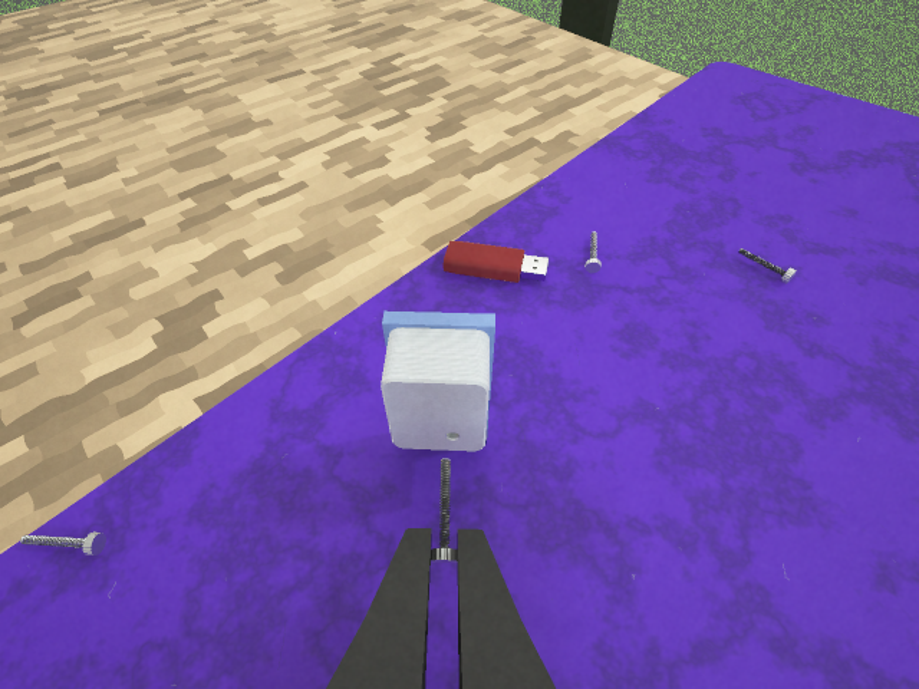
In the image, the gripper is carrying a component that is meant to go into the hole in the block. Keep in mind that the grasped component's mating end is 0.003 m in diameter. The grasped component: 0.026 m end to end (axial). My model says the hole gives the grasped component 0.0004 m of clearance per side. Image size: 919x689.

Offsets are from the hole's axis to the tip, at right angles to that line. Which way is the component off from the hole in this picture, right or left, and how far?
Left, 2 mm
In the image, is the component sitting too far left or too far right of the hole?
Left
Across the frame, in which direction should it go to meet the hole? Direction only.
right
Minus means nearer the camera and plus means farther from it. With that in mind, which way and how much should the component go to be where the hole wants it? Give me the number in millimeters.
+8 mm
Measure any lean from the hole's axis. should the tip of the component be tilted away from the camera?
yes
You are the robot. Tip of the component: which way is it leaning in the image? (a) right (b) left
b
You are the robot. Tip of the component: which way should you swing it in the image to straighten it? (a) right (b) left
a
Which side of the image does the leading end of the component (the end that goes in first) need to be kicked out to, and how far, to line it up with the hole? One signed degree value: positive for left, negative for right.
-2.6°
